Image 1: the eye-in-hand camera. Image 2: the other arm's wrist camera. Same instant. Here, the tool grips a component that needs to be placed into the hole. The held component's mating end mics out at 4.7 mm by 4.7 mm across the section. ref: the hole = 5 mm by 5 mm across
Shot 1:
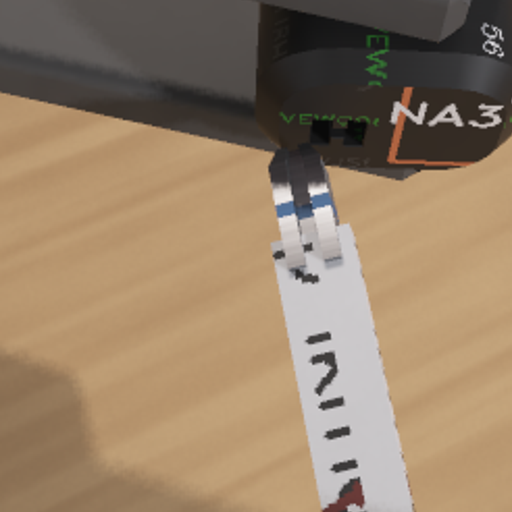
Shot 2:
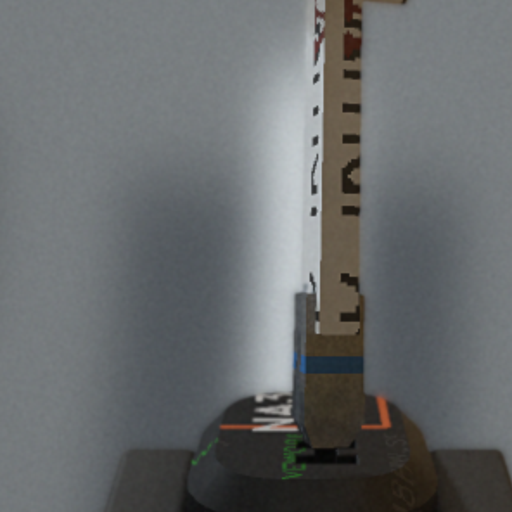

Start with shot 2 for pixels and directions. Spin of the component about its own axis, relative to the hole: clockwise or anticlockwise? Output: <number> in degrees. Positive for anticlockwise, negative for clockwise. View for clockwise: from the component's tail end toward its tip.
13
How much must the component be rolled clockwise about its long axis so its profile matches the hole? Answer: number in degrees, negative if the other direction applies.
13
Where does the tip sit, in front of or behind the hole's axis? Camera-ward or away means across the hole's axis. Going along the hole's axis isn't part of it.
In front
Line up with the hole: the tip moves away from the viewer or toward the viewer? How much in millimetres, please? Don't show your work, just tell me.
Away, 4 mm
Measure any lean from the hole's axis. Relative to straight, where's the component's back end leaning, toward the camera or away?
It's leaning away from the camera.
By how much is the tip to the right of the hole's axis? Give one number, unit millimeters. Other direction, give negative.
0
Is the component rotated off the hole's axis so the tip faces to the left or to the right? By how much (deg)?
Left, 1°
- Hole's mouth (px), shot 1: (337, 133)
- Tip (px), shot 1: (294, 152)
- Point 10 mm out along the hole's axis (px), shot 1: (337, 233)
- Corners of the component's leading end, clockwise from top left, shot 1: (276, 149), (307, 142), (312, 154), (282, 161)
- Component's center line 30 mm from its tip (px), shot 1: (362, 480)
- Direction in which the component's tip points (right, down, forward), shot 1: [-0.22, -0.88, 0.42]
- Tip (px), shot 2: (326, 444)
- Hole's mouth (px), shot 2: (326, 451)
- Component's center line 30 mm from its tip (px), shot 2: (332, 67)
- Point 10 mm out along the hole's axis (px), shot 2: (326, 330)
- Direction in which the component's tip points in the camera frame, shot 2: [-0.02, 0.99, -0.16]
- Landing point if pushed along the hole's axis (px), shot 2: (326, 470)
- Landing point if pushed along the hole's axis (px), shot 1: (295, 131)
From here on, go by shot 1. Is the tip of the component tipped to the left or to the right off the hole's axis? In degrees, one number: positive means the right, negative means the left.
-12
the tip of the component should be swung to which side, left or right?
right
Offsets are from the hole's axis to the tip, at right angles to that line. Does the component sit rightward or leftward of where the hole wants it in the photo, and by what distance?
Leftward, 4 mm
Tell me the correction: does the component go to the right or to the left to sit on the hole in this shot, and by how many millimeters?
To the right, 4 millimeters
